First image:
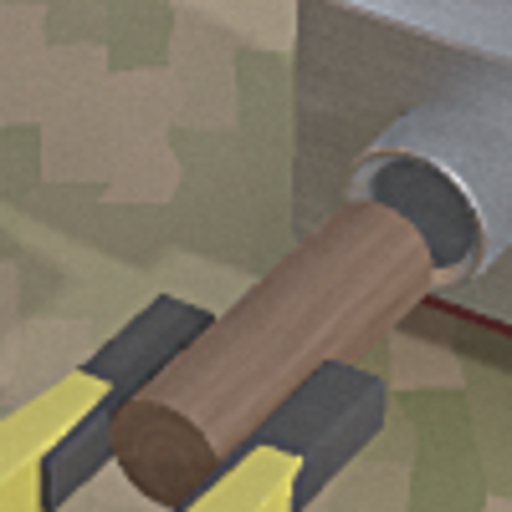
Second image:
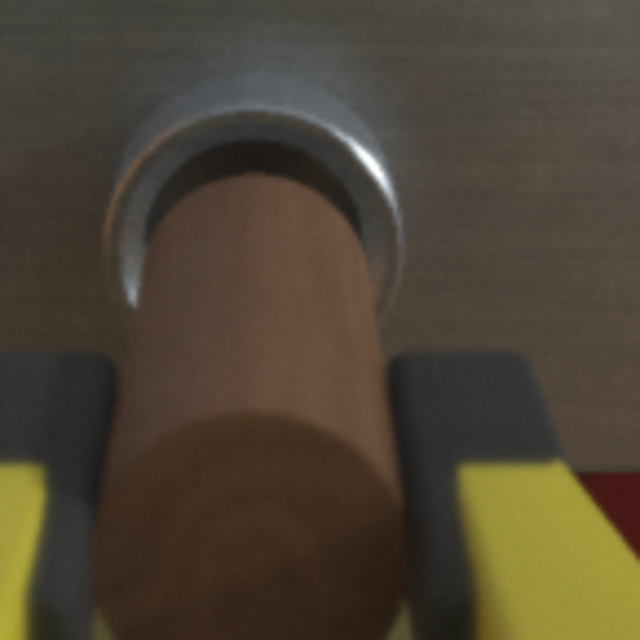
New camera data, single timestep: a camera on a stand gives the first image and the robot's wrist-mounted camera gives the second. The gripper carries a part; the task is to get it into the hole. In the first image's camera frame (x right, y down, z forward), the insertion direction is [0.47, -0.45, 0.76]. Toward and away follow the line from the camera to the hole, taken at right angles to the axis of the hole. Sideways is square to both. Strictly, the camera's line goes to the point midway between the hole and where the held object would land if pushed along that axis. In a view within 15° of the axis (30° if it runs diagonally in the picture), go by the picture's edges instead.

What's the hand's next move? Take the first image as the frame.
It's lined up and straight, so slide it straight in.
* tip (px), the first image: (379, 254)
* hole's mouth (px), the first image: (412, 221)
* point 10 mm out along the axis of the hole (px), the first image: (374, 258)
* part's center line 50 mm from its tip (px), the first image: (169, 452)
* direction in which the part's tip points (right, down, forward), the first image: [0.47, -0.45, 0.76]
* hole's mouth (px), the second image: (253, 252)
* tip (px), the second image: (254, 285)
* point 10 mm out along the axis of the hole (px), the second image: (253, 289)
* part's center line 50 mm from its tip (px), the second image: (250, 556)
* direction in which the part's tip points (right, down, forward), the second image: [0.01, -0.21, 0.98]
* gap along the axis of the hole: 8.7 mm
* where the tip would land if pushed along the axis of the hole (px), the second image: (254, 253)
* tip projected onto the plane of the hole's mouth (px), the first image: (413, 221)
